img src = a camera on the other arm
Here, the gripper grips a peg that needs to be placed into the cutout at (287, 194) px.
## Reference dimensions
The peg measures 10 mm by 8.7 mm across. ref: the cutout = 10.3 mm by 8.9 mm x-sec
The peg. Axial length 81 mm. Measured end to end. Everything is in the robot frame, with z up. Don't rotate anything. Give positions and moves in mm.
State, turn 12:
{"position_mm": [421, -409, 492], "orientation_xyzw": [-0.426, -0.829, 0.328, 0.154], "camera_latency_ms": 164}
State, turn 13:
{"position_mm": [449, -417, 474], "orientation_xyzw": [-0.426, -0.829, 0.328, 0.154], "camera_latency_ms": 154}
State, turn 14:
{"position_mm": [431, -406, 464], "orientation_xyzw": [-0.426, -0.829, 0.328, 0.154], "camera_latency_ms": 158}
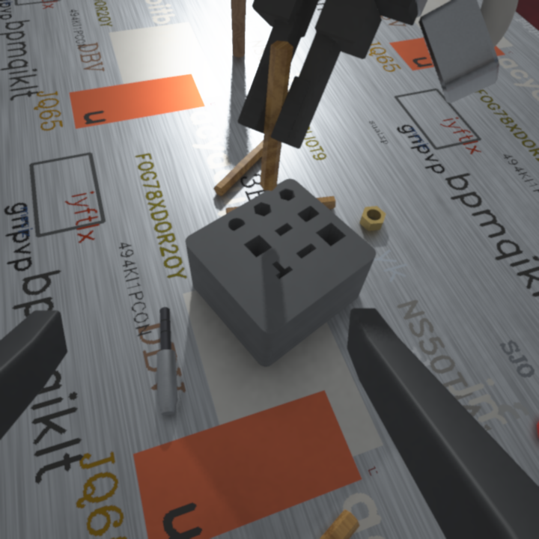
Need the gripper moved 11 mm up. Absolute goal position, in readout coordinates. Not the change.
[431, -406, 475]
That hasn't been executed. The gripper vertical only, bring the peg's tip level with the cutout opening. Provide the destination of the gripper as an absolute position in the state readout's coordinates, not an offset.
[431, -406, 446]
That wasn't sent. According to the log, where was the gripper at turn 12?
[421, -409, 492]
